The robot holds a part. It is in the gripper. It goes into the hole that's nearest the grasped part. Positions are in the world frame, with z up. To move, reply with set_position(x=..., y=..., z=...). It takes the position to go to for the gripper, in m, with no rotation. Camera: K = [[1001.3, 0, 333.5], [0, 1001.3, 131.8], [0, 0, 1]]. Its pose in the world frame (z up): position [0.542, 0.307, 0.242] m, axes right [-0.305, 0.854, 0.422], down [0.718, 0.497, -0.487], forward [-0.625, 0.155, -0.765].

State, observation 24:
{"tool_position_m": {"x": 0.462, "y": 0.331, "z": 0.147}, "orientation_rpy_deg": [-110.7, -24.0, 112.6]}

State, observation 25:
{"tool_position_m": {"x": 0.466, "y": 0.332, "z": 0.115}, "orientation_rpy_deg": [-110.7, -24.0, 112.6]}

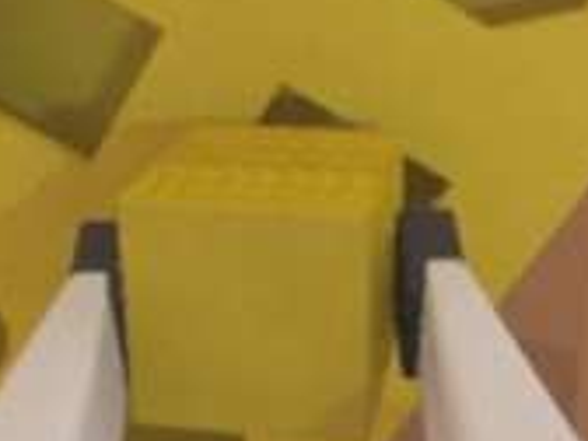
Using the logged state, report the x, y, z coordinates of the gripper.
{"x": 0.466, "y": 0.332, "z": 0.115}

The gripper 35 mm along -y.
set_position(x=0.466, y=0.297, z=0.115)

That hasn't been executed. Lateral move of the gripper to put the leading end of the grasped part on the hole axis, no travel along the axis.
set_position(x=0.466, y=0.334, z=0.115)
